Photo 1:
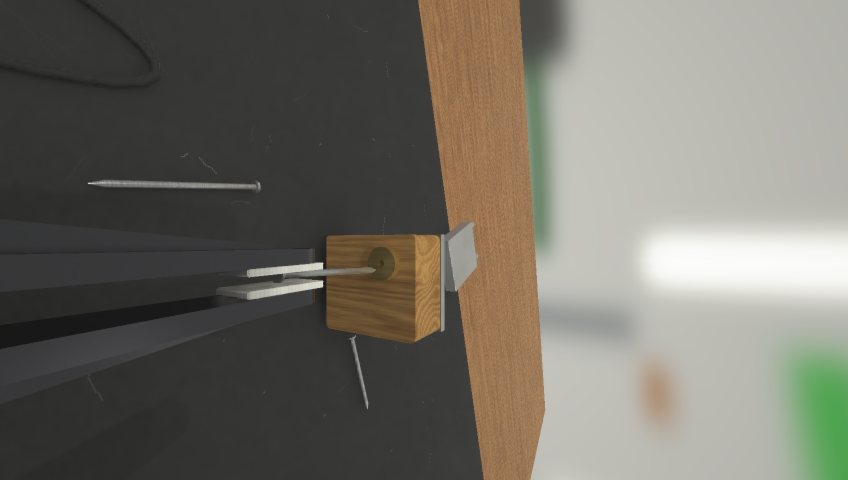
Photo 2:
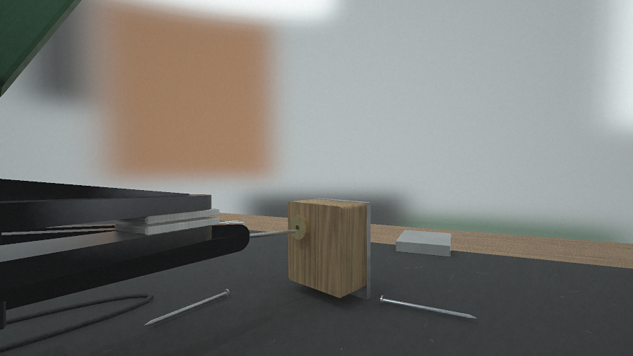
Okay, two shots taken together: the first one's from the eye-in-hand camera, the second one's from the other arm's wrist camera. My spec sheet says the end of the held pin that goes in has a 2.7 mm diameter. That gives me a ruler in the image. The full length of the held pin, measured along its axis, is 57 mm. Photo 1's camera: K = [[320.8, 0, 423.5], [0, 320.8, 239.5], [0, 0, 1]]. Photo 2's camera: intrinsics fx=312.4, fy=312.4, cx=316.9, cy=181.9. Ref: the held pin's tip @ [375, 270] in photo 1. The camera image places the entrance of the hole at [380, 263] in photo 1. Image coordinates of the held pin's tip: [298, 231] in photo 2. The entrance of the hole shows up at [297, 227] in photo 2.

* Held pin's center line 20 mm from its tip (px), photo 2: [274, 233]

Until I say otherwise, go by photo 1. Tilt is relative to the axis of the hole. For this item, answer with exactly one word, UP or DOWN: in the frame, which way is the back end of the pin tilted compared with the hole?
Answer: UP

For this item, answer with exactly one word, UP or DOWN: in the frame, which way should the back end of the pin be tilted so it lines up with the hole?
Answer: DOWN
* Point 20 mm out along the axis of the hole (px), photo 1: [353, 266]
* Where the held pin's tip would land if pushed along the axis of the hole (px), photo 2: [300, 230]
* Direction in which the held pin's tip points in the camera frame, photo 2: [0.73, 0.03, 0.69]

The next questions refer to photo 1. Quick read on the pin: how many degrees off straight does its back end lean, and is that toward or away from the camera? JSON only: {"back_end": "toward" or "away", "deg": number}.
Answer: {"back_end": "toward", "deg": 4}
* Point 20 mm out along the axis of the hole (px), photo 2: [275, 232]
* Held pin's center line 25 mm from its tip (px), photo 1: [341, 271]

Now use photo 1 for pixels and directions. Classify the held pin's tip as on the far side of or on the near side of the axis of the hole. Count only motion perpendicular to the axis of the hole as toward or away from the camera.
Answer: Far side
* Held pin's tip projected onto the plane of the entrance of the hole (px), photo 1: [378, 269]

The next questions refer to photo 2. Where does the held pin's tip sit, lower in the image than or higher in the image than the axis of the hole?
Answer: Lower

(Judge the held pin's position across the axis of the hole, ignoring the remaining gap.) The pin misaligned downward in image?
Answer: Yes
